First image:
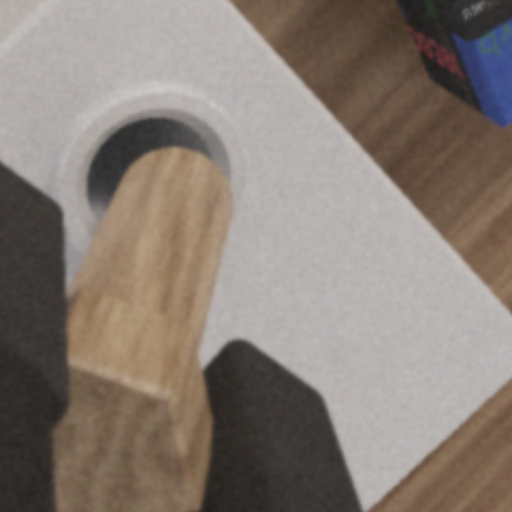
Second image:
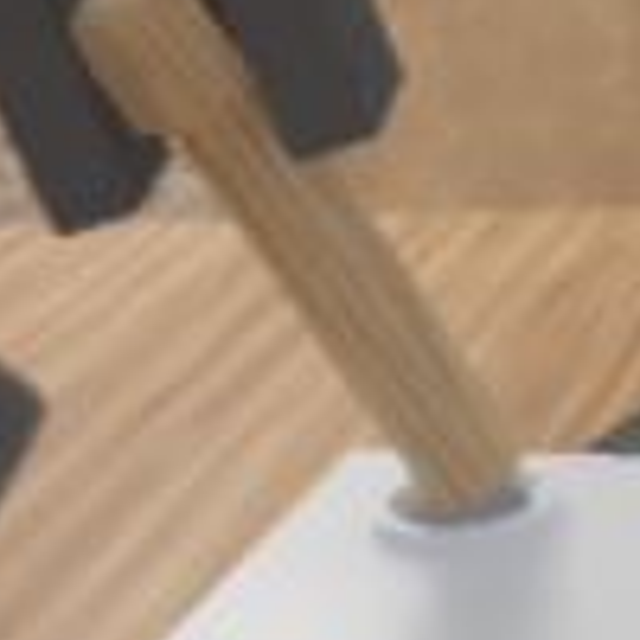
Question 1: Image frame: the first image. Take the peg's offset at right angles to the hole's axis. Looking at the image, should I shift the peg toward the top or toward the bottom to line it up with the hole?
Shift it toward the top of the image.
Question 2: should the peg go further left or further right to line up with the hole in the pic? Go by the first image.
further left
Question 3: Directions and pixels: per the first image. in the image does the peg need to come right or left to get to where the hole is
left
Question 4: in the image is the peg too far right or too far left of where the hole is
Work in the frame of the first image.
too far right
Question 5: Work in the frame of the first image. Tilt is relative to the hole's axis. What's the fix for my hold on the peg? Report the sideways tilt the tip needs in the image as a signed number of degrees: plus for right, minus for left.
-24°
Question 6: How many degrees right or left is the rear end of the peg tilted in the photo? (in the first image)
24° left.
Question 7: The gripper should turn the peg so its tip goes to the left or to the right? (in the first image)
So the tip goes to the left.
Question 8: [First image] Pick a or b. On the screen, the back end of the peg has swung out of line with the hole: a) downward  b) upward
b
